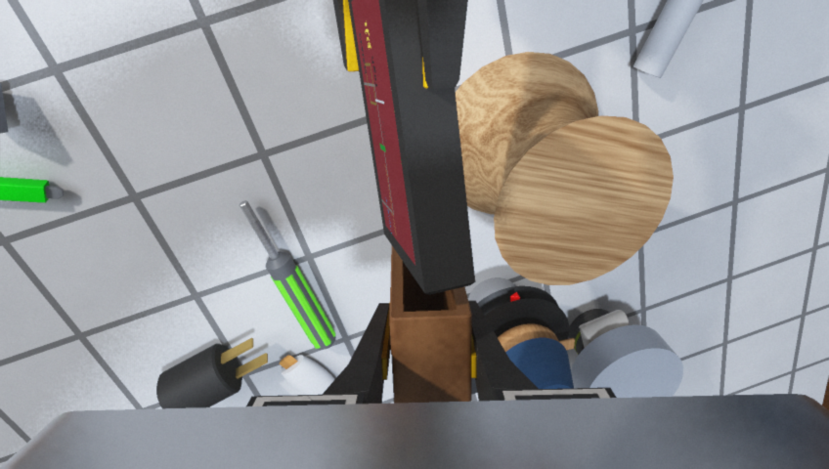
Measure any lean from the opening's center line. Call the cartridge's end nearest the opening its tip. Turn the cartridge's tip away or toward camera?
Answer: away
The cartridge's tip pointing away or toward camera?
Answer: toward
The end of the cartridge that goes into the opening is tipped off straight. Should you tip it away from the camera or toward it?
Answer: away
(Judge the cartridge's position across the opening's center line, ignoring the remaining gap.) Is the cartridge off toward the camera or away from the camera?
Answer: toward the camera
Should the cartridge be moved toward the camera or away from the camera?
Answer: away from the camera
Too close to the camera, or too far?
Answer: Too close.
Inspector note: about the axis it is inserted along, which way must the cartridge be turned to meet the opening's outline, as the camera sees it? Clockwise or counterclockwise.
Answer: clockwise
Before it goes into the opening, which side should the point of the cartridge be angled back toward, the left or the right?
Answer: It should be angled back toward the left.
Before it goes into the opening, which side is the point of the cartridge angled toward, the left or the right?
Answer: It's angled toward the right.
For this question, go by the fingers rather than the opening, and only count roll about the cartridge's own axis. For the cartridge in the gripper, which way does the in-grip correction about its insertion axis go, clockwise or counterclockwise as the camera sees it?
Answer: counterclockwise
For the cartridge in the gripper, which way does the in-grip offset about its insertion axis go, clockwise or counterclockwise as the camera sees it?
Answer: clockwise
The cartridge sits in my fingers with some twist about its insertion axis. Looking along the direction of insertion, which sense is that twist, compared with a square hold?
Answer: Clockwise
